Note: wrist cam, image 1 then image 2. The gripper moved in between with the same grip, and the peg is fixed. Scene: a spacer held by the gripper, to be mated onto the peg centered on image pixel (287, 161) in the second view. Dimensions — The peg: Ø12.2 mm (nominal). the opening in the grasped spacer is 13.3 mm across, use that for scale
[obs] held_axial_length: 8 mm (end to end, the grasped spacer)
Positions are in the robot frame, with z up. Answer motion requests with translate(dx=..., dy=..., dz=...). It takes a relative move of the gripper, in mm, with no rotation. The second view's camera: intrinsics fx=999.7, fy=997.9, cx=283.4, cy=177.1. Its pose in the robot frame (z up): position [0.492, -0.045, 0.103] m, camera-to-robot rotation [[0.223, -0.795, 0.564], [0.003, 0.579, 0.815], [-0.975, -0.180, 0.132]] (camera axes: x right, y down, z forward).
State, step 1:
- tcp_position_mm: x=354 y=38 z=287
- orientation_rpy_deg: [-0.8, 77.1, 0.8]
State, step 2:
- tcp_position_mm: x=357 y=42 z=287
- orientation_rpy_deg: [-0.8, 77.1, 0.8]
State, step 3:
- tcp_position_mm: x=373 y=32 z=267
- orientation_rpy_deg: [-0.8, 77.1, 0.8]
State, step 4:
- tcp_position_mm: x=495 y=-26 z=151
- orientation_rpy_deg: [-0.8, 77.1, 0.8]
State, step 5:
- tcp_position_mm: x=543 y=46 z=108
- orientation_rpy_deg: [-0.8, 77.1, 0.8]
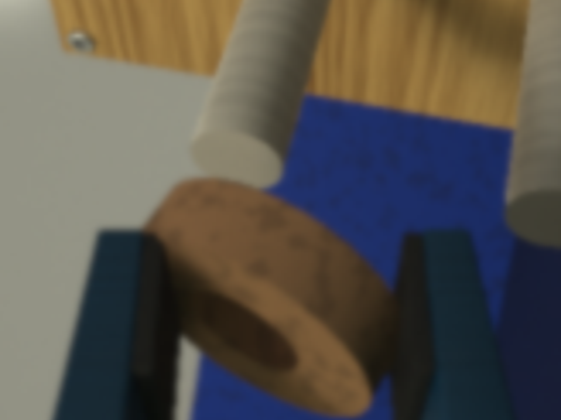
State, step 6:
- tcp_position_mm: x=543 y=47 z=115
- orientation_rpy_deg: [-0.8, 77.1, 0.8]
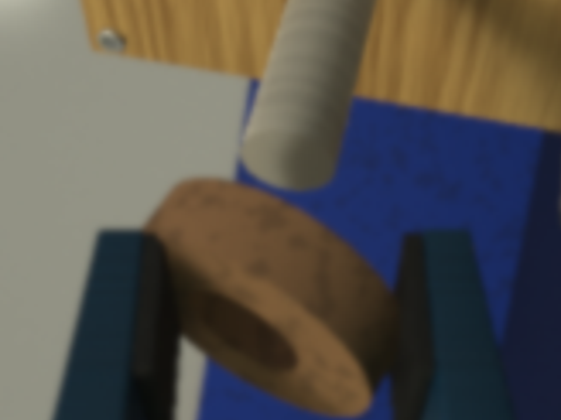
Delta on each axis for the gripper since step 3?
x=170 y=15 z=-152
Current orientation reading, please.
[-0.8, 77.1, 0.8]
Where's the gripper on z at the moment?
115 mm
